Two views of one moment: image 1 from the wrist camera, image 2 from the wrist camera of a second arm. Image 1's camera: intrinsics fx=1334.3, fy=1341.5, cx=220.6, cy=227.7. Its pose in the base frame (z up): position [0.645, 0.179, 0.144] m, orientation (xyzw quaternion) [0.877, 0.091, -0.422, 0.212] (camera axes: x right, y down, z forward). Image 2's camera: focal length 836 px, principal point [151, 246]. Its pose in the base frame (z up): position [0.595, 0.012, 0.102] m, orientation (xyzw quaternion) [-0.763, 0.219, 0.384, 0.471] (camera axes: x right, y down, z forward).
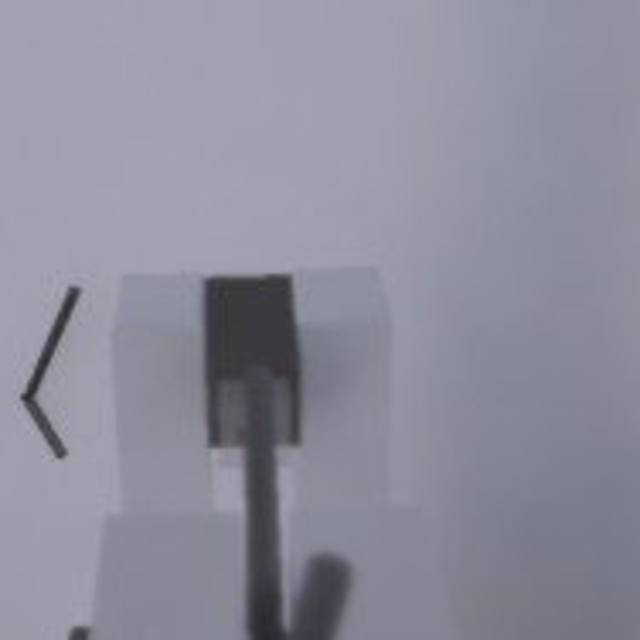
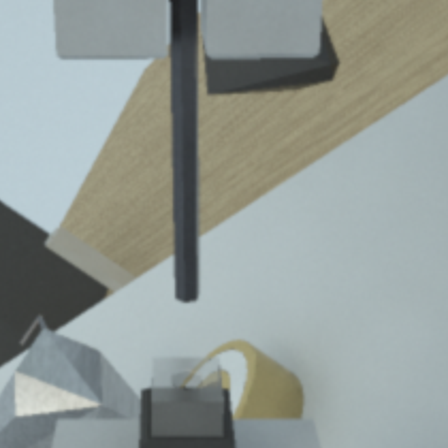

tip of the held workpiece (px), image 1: [257, 375]
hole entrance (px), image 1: [255, 436]
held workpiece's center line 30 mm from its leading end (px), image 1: [263, 562]
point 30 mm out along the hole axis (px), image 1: [265, 629]
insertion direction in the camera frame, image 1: [-0.01, -0.45, 0.89]
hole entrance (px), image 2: [186, 378]
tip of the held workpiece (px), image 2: [187, 297]
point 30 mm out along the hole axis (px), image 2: [188, 133]
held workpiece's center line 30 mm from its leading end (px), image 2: [184, 58]
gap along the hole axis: 4.5 mm
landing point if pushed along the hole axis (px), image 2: [187, 327]
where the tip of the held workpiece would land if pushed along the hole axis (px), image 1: [256, 353]

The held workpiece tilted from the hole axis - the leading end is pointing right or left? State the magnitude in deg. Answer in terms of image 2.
right, 1 degree

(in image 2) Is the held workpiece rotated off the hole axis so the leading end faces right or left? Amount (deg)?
right, 1 degree

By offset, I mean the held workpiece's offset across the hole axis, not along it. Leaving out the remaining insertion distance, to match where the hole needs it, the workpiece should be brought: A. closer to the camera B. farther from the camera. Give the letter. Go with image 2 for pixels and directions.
A

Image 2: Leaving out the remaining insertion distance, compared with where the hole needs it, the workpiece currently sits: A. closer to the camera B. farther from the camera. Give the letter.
B

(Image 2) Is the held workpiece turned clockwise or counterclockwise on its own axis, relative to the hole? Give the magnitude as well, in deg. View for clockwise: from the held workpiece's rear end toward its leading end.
Can't tell exactly from this view: probably between 36 degrees clockwise and 6 degrees clockwise. I'd look again from closer, or from another side.

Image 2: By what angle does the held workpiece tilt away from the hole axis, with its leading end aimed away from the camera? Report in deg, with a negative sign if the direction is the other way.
-1

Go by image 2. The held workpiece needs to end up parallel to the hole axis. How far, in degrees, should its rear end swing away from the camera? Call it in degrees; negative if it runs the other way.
-1

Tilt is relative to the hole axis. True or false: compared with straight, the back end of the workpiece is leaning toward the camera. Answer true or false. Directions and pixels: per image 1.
true

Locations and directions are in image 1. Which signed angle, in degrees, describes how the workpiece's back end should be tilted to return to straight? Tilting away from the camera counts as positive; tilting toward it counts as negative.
+2°
